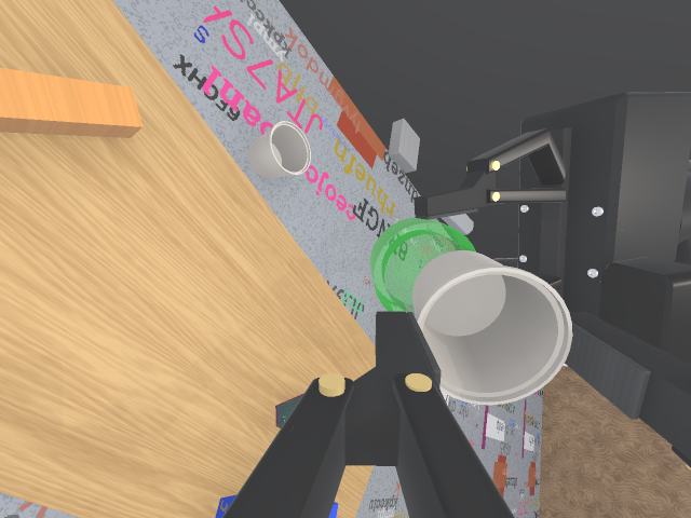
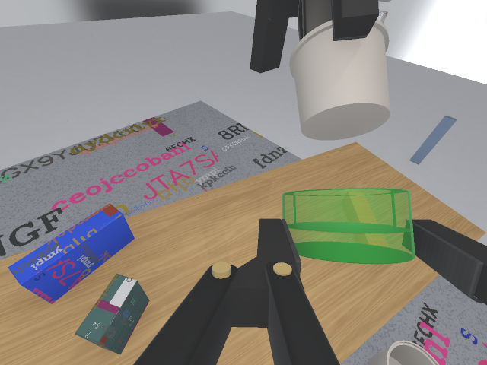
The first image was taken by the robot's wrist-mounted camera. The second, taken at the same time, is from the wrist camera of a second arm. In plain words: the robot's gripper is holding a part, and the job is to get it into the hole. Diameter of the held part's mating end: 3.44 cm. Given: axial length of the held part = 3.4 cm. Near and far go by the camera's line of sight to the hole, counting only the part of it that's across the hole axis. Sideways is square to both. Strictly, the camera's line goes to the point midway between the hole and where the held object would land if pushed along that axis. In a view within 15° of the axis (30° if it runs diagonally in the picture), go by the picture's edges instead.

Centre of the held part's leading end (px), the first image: [459, 295]
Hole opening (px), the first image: [426, 276]
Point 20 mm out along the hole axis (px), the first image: [439, 290]
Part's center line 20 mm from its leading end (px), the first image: [475, 318]
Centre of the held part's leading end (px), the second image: [342, 125]
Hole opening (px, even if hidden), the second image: [339, 193]
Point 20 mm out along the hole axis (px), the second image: [337, 148]
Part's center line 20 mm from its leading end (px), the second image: [338, 83]
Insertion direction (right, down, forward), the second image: [0.00, 0.99, -0.11]
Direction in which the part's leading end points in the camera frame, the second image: [0.01, 0.98, -0.20]
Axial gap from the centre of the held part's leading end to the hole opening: 28.8 mm
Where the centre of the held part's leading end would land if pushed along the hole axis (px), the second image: [345, 192]
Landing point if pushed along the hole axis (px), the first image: [437, 274]
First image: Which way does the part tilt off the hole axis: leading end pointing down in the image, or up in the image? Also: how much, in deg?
1.3 degrees up
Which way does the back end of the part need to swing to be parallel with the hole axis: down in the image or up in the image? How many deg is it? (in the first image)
1.3 degrees up
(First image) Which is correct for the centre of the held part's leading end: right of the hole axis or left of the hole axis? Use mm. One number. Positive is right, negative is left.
4.9
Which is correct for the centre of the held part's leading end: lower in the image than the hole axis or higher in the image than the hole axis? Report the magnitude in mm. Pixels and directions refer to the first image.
1.0 mm higher
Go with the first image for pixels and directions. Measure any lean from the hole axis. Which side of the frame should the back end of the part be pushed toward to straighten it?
Right
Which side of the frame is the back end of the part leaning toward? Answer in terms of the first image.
Left
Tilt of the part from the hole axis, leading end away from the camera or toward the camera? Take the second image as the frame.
Toward
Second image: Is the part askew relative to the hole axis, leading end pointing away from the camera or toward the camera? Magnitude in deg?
4.2 degrees toward
